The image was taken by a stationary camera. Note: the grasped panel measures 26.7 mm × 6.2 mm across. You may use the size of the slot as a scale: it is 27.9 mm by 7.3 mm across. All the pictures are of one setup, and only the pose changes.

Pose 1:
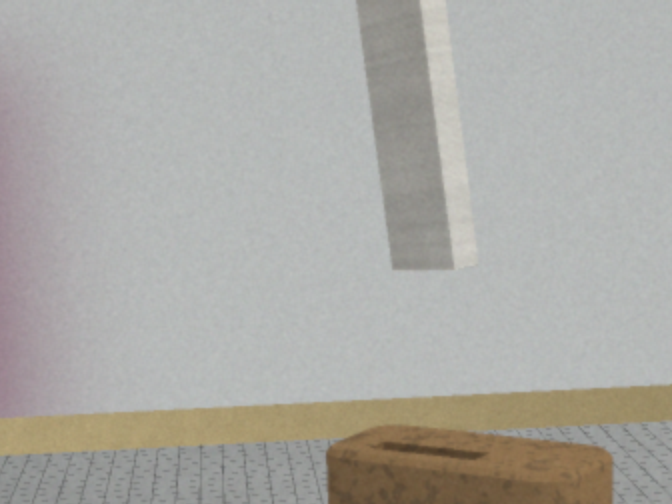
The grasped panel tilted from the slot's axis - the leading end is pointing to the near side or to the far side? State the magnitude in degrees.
4 degrees to the near side
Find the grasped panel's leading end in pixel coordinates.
[434, 268]
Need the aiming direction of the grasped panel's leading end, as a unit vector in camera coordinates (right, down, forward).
[0.14, 0.97, 0.19]

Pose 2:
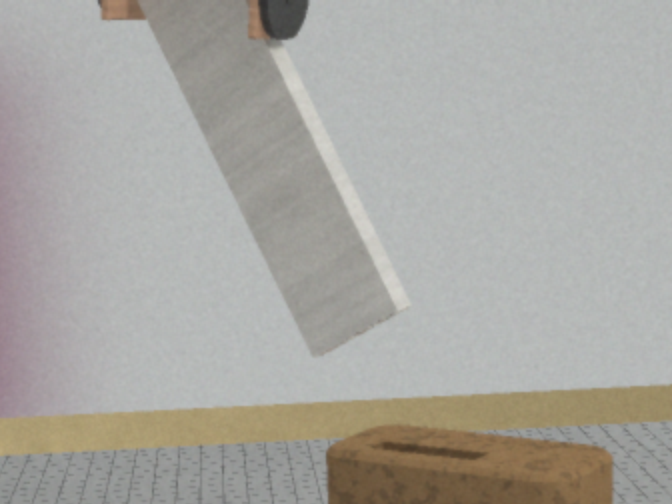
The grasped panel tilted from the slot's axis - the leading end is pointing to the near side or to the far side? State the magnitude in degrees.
14 degrees to the near side
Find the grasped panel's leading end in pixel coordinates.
[361, 332]
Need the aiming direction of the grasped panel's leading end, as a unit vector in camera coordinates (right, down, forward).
[0.44, 0.90, 0.00]

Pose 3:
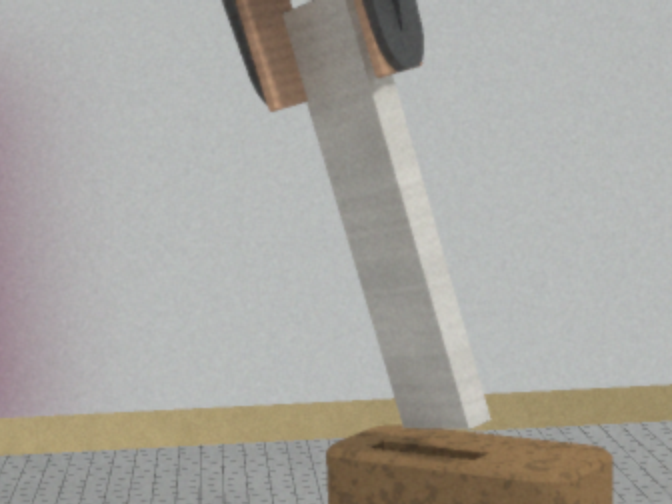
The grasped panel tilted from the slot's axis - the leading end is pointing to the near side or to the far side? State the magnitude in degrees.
2 degrees to the near side
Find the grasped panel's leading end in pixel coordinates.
[446, 424]
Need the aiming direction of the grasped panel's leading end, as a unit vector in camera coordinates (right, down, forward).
[0.29, 0.93, 0.21]

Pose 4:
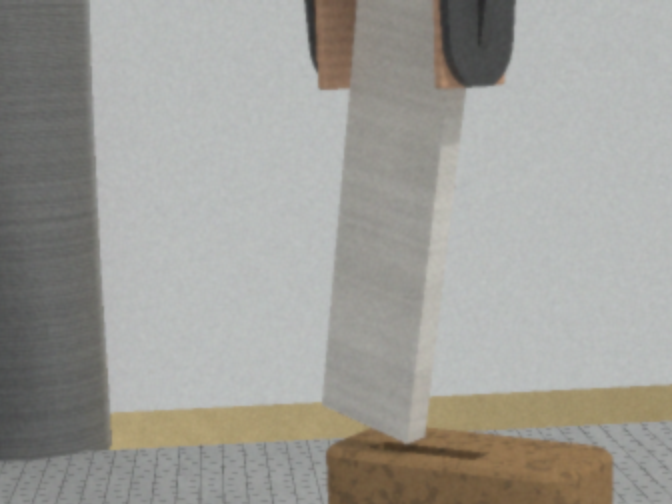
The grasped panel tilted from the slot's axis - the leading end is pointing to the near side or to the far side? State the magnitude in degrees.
11 degrees to the far side
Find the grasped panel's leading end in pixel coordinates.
[372, 421]
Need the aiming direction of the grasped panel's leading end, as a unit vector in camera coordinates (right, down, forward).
[-0.08, 0.90, 0.43]

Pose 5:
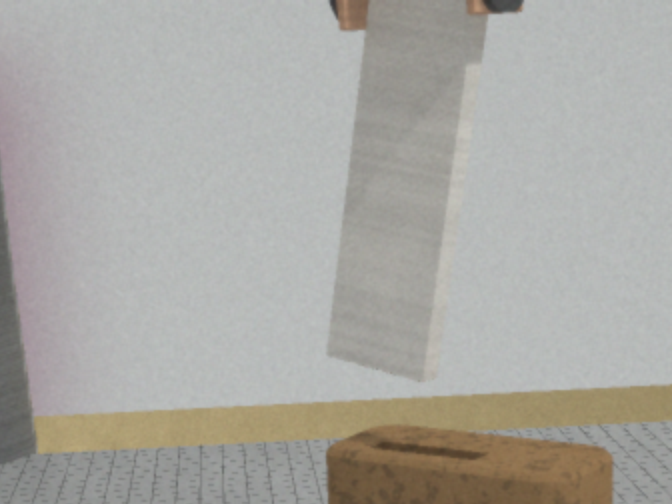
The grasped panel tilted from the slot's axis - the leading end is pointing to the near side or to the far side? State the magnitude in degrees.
2 degrees to the far side
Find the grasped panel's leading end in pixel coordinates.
[380, 367]
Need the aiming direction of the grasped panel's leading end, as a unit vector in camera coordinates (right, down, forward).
[-0.12, 0.95, 0.30]

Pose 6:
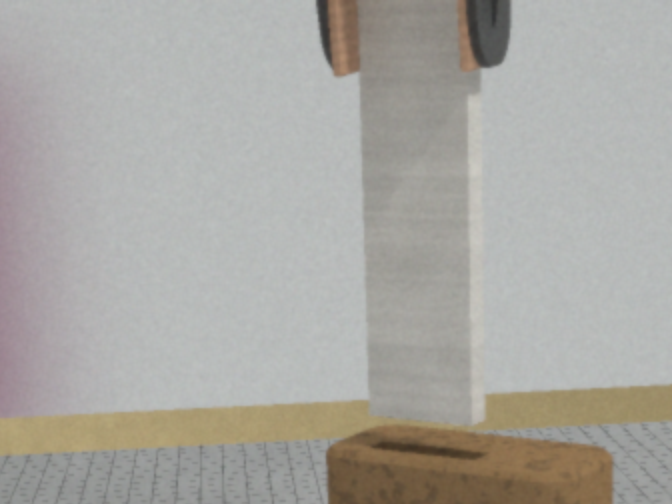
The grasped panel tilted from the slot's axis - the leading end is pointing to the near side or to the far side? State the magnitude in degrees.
0 degrees
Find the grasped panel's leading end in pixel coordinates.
[426, 418]
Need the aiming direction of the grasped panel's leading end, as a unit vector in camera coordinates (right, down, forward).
[0.03, 0.97, 0.26]

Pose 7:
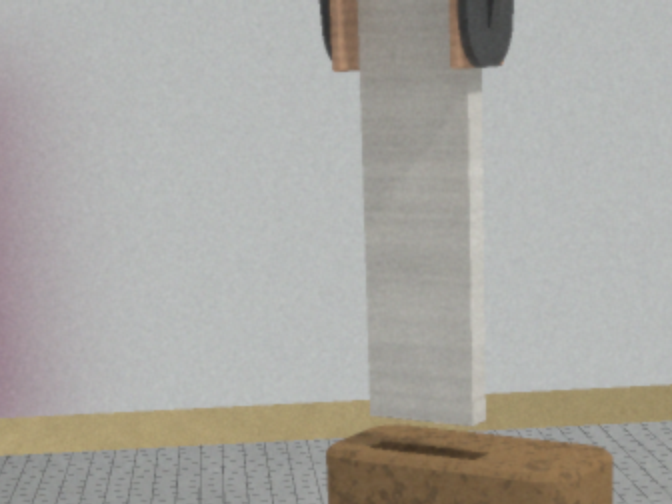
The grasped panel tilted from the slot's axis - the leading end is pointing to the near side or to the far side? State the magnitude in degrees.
0 degrees
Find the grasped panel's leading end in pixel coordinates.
[427, 418]
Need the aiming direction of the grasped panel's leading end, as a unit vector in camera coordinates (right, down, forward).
[0.04, 0.97, 0.26]
